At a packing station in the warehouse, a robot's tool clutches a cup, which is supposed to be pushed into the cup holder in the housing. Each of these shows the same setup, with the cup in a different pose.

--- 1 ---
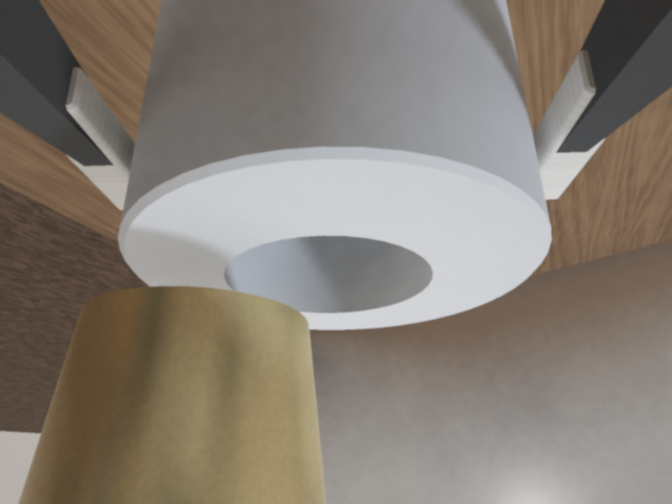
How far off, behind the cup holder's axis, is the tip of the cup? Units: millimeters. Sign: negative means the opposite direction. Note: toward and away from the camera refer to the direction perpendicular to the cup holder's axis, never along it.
-4
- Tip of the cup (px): [200, 324]

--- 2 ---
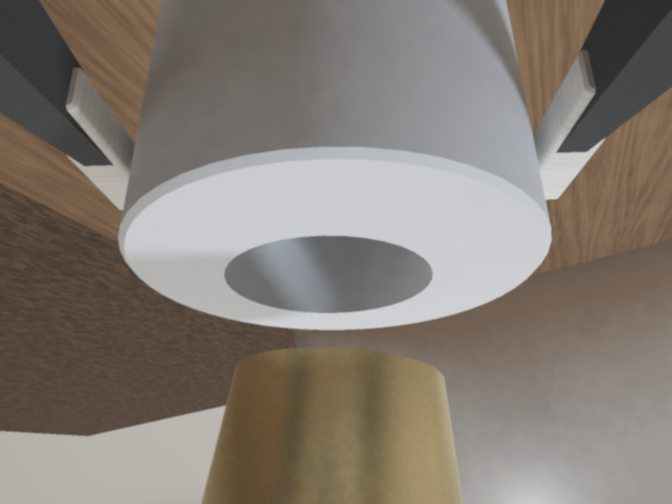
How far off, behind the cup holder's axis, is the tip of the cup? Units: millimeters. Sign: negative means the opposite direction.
2
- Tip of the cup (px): [339, 378]

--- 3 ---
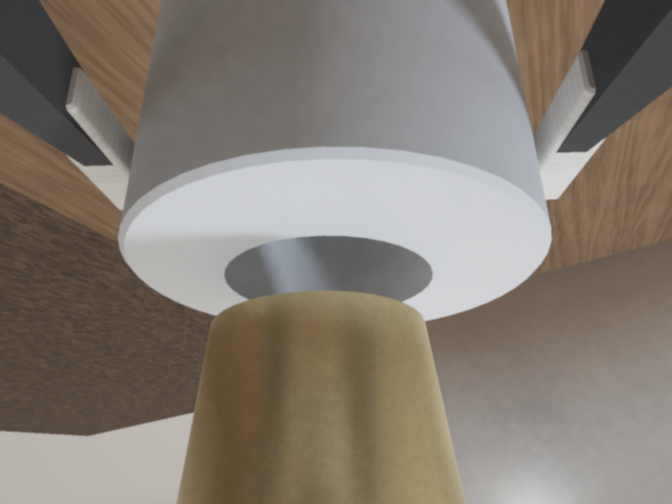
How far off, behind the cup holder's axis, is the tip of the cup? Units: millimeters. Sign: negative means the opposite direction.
-4
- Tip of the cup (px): [318, 330]

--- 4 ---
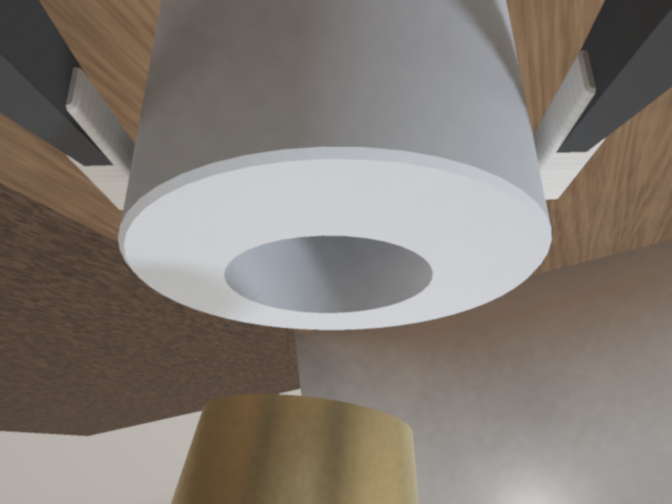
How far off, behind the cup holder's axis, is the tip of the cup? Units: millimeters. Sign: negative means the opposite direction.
4
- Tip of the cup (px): [307, 425]
